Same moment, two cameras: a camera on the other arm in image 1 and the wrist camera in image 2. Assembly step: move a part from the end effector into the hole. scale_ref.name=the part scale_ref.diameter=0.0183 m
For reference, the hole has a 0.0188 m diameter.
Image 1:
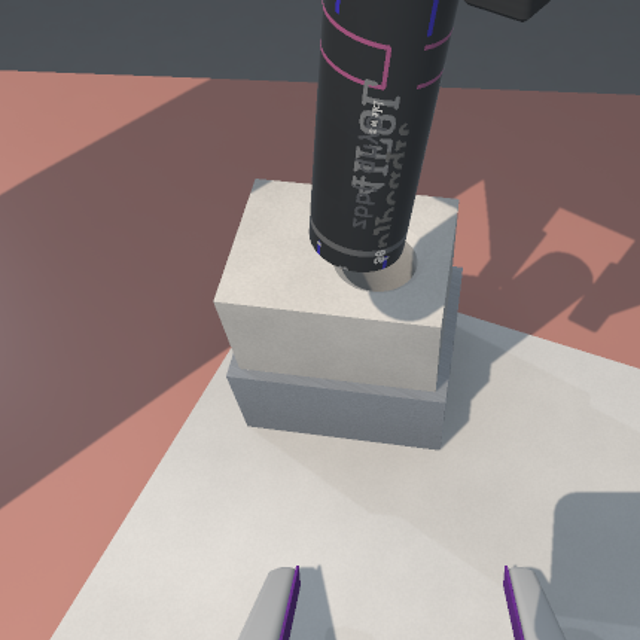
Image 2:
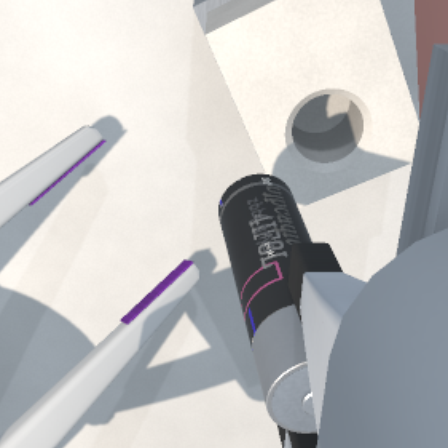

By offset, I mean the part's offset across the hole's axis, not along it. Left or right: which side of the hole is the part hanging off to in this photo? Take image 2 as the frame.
left
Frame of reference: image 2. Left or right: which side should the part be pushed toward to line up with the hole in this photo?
right
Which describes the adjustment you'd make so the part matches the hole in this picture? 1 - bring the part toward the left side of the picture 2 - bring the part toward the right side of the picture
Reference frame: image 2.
2
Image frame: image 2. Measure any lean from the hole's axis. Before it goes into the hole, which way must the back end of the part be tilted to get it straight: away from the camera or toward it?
The back end must be tilted 8° toward the camera.
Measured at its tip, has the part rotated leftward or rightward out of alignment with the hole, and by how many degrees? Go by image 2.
Leftward, 6°
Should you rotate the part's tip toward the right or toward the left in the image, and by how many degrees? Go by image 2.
Toward the right, 6°
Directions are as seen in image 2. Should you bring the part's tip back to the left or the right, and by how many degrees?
The right, 6°
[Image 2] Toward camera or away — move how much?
3.5 mm toward the camera.
